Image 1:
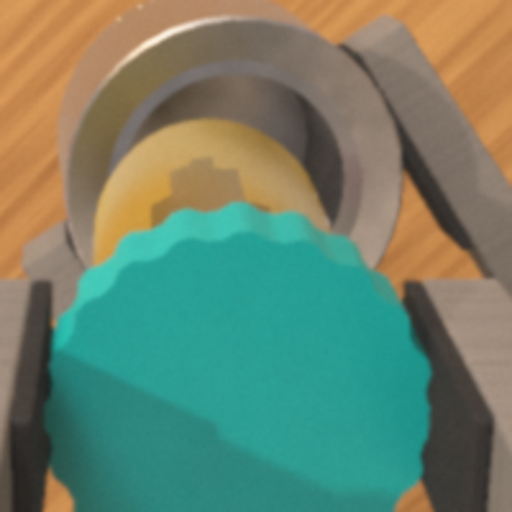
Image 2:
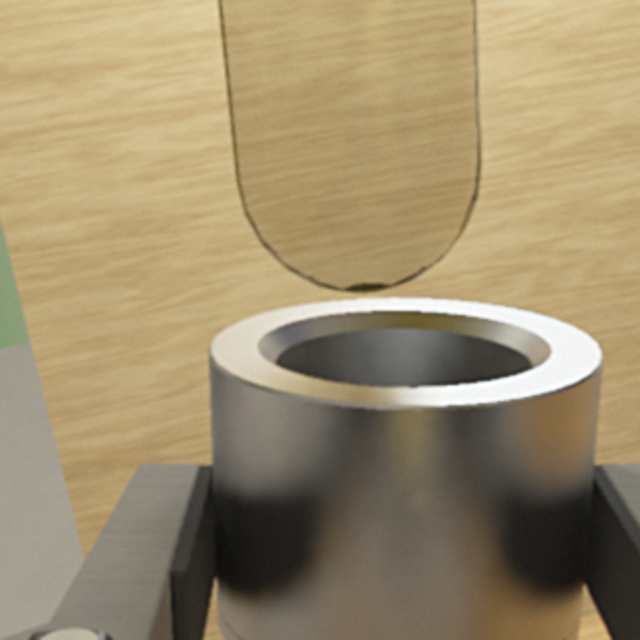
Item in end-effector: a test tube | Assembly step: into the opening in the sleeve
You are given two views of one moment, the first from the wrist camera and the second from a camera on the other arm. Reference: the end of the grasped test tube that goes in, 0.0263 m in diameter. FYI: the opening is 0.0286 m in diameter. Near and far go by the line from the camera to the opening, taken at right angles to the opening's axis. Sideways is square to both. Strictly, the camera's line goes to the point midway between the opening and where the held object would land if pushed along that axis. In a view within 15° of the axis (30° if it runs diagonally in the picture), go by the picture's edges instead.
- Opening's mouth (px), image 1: (235, 188)
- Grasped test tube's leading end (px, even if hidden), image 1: (204, 203)
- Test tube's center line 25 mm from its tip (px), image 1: (214, 266)
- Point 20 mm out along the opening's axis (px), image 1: (258, 228)
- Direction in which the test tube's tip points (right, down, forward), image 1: [-0.01, -0.32, 0.95]
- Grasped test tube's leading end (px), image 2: (366, 288)
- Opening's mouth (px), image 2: (404, 344)
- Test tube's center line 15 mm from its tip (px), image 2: (357, 148)
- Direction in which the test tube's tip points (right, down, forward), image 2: [0.08, 0.93, 0.37]
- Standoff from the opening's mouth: 5.8 mm
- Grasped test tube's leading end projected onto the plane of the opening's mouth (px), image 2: (365, 339)
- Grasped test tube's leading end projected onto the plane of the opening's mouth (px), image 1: (198, 192)
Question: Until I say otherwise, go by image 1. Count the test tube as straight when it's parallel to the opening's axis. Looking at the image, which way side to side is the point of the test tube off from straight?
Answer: Right
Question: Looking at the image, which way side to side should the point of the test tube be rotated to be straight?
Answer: Left
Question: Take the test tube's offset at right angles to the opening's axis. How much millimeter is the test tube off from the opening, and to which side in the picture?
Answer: 4.3 mm to the left
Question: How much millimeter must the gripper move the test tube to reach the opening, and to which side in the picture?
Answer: 4.3 mm to the right
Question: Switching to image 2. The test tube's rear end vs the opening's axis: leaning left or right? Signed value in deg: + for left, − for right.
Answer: 5
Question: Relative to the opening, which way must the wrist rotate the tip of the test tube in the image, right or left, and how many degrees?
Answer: Left, 5 degrees
